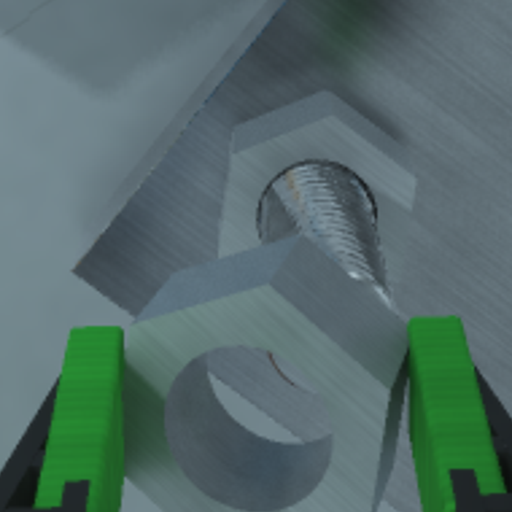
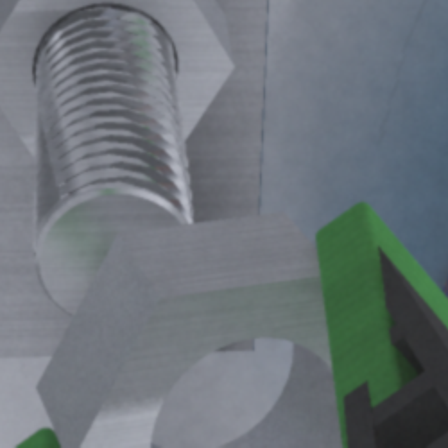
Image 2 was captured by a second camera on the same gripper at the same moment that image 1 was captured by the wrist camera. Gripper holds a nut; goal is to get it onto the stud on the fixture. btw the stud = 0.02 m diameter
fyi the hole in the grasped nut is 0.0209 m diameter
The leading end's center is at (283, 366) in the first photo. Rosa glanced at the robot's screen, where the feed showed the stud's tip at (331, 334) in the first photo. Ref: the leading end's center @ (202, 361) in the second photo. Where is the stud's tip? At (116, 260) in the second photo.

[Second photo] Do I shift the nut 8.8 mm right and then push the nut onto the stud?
Not yet. That move goes the wrong way. Tilt the nut's tail end 13° left and 9° away from the camera, pivoting on its leading end. Shift the nut 8.8 mm left. Then slide it straight on.
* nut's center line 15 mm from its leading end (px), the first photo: (251, 421)
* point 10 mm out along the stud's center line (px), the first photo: (335, 365)
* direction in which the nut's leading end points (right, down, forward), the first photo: [0.26, -0.13, 0.96]
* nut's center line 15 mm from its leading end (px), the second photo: (244, 427)
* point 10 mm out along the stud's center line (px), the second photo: (119, 310)
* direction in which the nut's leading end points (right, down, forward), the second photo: [-0.30, -0.15, 0.94]
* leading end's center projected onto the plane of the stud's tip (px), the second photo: (189, 253)
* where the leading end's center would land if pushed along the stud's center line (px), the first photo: (280, 302)
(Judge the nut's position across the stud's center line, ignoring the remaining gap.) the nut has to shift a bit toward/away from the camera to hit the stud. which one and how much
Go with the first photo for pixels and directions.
away, 5.4 mm
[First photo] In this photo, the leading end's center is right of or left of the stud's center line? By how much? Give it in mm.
left, 6.9 mm
